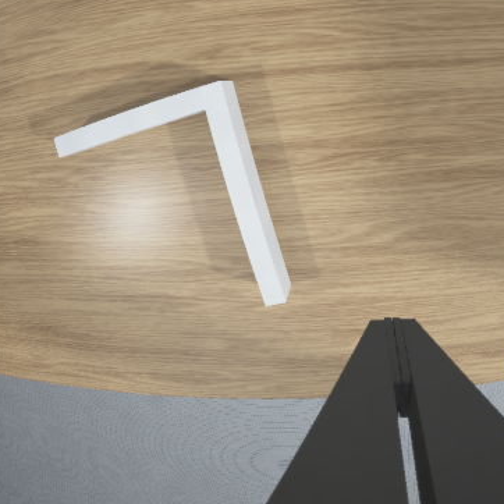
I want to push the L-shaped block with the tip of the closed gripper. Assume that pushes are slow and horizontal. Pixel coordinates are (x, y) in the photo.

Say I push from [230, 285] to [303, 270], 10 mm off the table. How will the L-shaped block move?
It slides, and turns counterclockwise by about 15° (seen from above).
